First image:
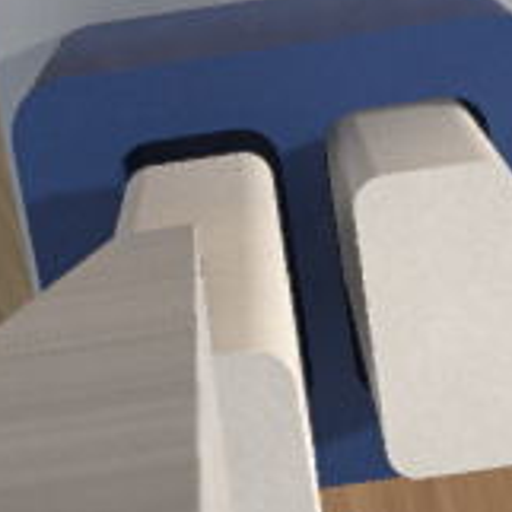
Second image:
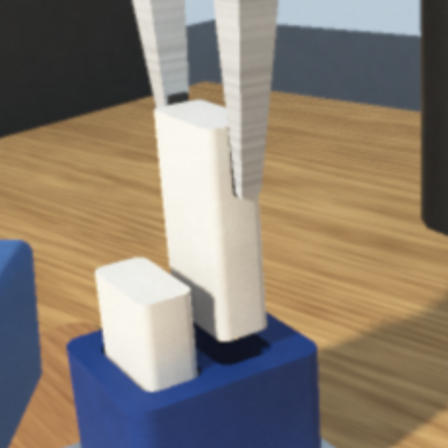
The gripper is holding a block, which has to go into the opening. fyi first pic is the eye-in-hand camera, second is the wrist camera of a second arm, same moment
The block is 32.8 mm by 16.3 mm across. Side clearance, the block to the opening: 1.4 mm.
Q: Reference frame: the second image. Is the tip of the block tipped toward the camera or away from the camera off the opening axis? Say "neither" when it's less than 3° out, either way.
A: neither
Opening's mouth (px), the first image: [217, 281]
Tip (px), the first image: [217, 300]
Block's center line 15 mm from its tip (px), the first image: [217, 346]
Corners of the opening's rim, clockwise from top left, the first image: [110, 147], [275, 122], [318, 409], [161, 432]
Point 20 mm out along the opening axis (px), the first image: [216, 339]
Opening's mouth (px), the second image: [220, 336]
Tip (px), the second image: [218, 315]
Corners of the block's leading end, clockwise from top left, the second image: [170, 304], [215, 291], [270, 327], [222, 342]
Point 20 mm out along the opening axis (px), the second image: [216, 276]
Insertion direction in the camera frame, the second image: [0.06, 0.93, 0.37]
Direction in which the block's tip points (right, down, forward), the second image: [0.06, 0.93, 0.37]
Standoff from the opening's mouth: 7 mm
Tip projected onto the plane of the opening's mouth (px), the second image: [220, 336]
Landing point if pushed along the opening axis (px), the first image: [218, 280]
